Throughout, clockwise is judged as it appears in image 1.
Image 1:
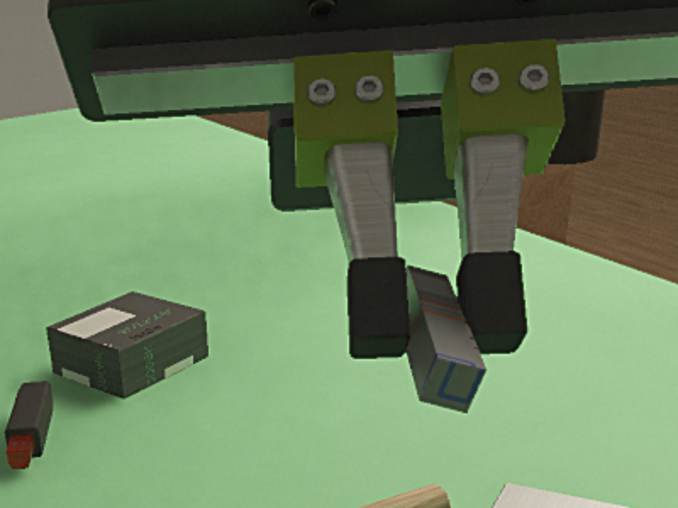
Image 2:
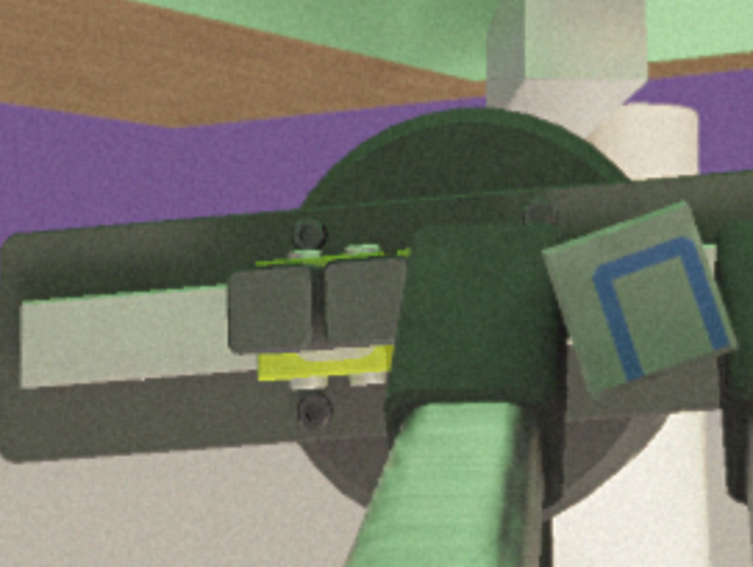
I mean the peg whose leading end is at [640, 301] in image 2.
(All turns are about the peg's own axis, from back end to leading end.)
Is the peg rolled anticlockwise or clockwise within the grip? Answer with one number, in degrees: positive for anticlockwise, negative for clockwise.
-18
